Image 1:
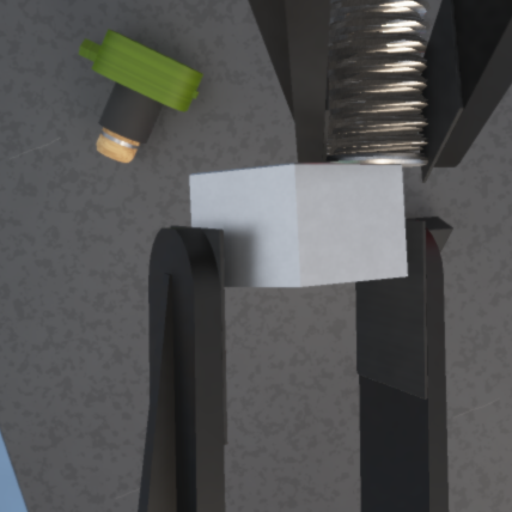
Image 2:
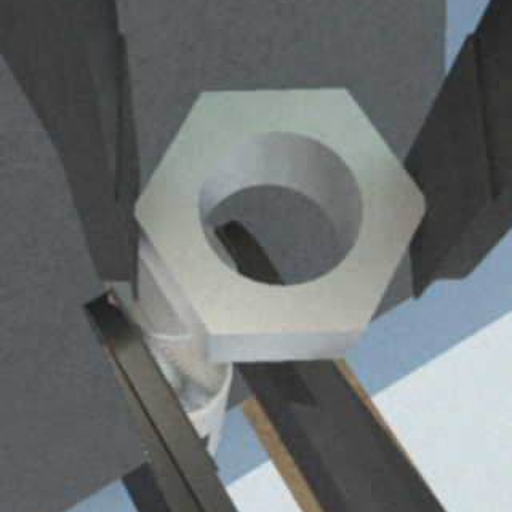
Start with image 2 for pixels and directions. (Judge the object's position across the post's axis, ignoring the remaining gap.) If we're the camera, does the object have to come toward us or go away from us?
toward us
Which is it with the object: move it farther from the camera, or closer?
Move it closer to the camera, 5.6 mm.
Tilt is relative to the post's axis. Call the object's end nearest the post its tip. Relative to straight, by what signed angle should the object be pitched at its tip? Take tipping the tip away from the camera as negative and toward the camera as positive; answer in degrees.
+3°
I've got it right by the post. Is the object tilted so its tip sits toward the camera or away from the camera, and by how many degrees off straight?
Tip away from the camera, 3°
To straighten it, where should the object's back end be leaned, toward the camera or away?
It should be leaned away from the camera.
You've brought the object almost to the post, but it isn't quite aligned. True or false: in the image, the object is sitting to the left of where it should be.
False
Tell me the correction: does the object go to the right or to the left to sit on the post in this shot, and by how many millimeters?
To the left, 15.6 millimeters
